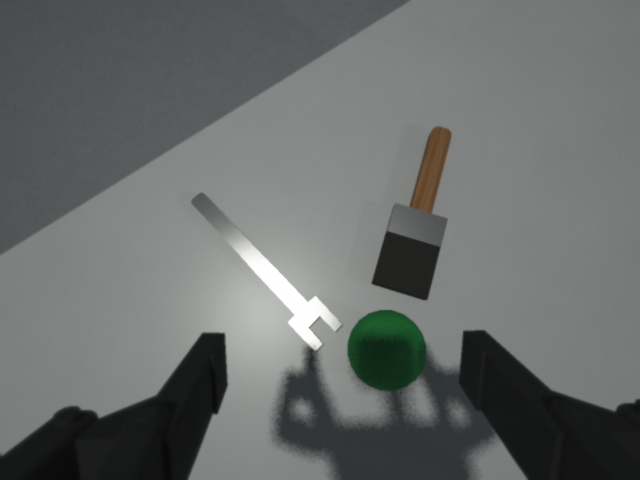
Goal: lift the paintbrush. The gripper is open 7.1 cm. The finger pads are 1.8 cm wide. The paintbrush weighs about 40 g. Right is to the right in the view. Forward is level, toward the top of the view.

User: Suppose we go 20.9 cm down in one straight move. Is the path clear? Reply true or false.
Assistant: false
